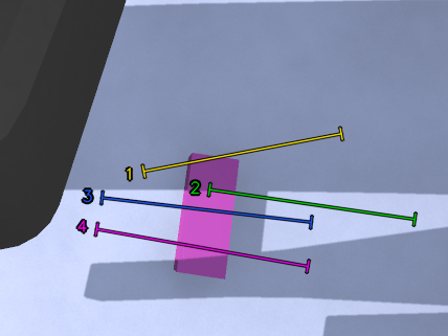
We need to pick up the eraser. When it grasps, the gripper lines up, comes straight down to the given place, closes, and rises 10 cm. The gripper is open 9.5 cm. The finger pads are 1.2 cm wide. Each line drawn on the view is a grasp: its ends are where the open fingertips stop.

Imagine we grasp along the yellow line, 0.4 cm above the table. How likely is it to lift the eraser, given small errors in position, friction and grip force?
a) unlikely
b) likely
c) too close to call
a
